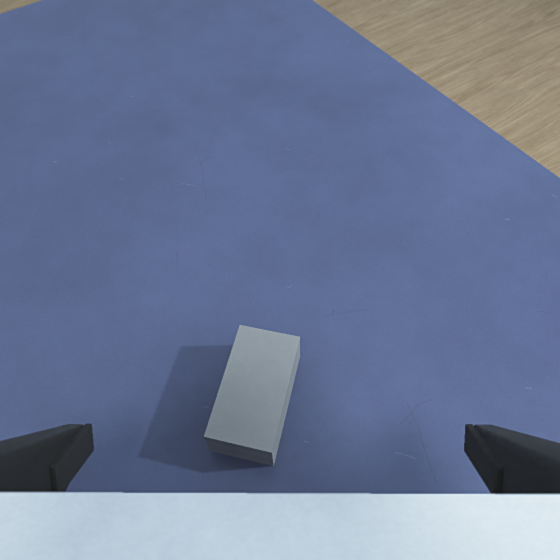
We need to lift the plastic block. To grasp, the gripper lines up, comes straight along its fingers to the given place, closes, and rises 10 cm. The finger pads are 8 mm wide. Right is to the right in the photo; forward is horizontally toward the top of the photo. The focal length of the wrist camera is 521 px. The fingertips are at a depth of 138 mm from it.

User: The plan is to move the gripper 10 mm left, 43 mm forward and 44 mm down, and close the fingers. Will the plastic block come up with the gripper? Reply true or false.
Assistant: false

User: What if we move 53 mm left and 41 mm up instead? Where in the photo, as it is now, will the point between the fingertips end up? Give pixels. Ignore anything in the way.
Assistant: (9, 375)

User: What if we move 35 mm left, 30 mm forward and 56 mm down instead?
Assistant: (191, 405)

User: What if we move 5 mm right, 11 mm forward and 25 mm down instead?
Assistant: (296, 427)

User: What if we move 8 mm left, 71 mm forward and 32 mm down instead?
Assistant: (260, 283)

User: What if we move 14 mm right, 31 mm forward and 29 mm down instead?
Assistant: (319, 372)

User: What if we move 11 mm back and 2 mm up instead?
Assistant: (276, 476)

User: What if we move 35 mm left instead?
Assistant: (146, 437)
